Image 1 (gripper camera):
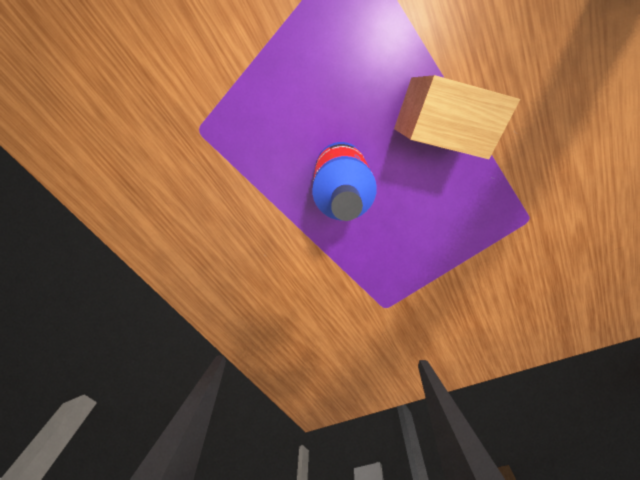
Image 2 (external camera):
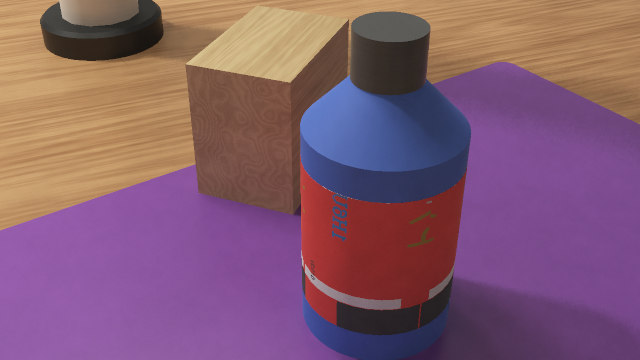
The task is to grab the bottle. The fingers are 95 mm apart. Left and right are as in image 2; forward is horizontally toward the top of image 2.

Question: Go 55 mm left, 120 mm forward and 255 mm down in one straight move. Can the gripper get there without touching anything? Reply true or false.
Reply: false
